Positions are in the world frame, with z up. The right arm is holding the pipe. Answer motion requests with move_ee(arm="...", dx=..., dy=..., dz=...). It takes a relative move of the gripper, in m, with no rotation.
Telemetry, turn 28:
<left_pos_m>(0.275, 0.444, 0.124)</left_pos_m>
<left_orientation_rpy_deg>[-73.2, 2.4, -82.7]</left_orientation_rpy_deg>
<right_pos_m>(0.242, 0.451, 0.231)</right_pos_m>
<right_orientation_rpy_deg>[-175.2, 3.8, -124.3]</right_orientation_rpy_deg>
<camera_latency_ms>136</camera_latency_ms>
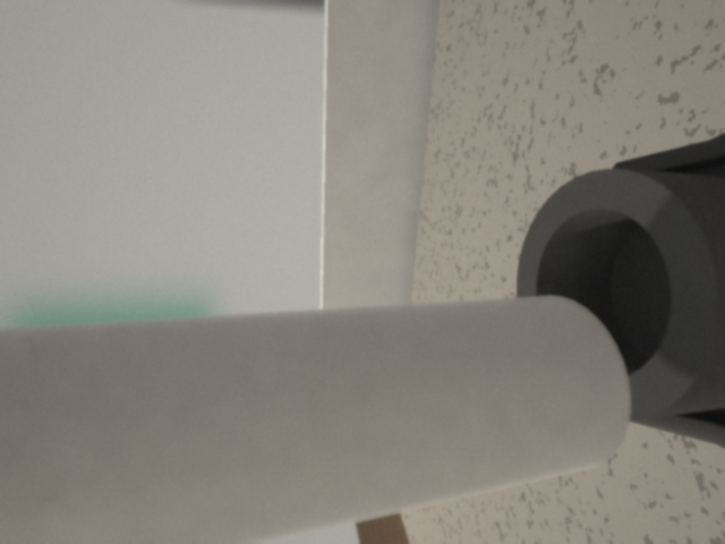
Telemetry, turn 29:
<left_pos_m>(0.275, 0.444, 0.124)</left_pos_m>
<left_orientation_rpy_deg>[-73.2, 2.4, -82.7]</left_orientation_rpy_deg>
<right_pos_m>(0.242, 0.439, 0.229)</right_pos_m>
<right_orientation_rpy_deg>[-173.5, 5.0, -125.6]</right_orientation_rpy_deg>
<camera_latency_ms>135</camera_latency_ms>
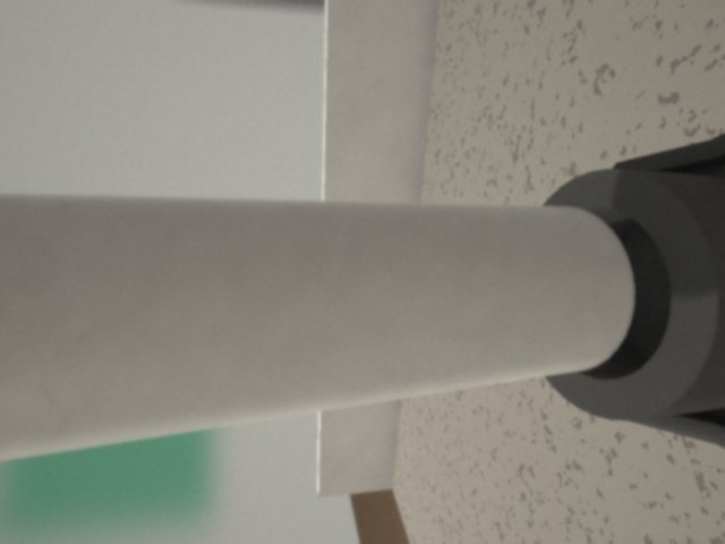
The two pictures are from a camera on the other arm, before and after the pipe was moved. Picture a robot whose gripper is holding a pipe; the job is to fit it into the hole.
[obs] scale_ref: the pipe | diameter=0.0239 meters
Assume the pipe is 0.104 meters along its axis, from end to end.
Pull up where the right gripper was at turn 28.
(0.242, 0.451, 0.231)
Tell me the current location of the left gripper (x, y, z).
(0.275, 0.444, 0.124)
